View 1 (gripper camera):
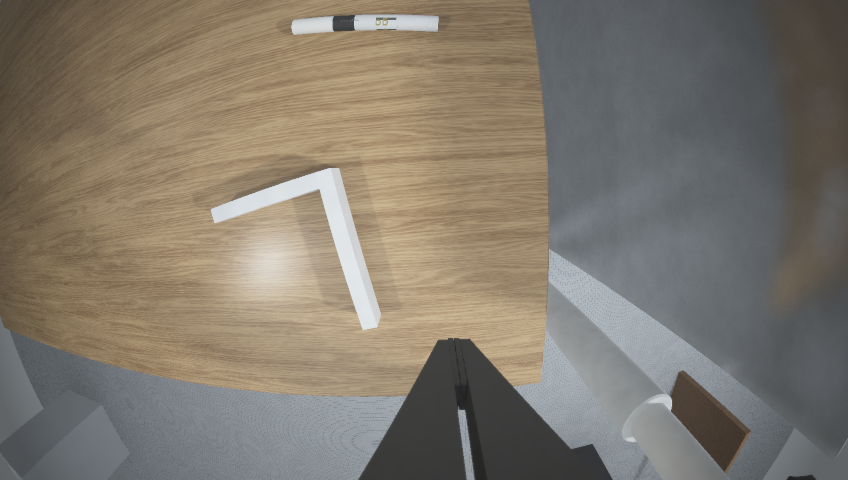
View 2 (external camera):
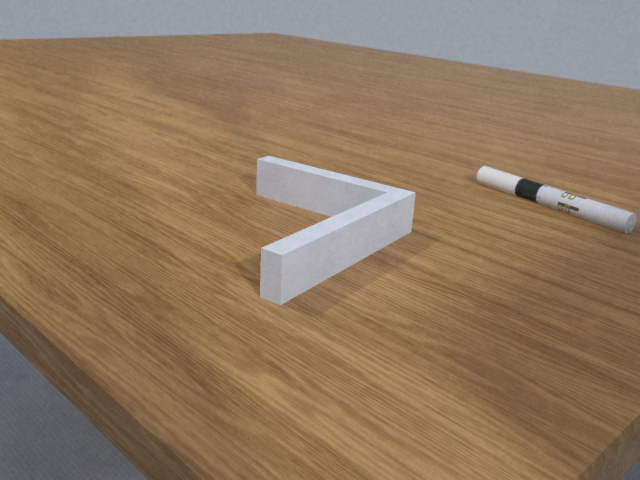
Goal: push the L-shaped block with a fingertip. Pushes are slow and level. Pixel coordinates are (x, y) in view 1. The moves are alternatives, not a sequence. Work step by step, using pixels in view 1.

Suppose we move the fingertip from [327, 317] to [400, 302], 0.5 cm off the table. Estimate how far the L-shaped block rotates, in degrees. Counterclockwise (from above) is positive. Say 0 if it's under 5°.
Center of mass: [311, 226]
Looking along the push, its line passes 9.5 cm right of the center of mass.
Pushing on the right turns it counterclockwise.
Answer: 21

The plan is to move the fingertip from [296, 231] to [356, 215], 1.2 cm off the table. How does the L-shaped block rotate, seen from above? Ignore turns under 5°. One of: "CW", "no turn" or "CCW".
Center of mass: [311, 226]
Looking along the push, its line passes 0.2 cm right of the center of mass.
That leaves almost no lever to turn it.
Answer: no turn

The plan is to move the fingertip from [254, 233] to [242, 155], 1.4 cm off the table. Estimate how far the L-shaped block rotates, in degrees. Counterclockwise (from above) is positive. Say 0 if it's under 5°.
Center of mass: [311, 226]
Looking along the push, its line passes 6.3 cm left of the center of mass.
Pushing on the left turns it clockwise.
Answer: -31

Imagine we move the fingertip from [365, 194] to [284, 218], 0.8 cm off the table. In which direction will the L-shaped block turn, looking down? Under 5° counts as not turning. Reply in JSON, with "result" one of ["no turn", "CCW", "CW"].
Center of mass: [311, 226]
Looking along the push, its line passes 1.4 cm right of the center of mass.
Pushing on the right turns it counterclockwise.
Answer: {"result": "CCW"}

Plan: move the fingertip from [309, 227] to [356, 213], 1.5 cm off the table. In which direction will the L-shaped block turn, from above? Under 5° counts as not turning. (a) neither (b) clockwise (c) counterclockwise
Center of mass: [311, 226]
Looking along the push, its line passes 0.1 cm right of the center of mass.
That leaves almost no lever to turn it.
Answer: a

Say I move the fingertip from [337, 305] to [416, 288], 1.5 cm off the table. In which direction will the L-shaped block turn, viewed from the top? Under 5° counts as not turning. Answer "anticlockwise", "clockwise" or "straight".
Center of mass: [311, 226]
Looking along the push, its line passes 8.1 cm right of the center of mass.
Pushing on the right turns it counterclockwise.
Answer: anticlockwise
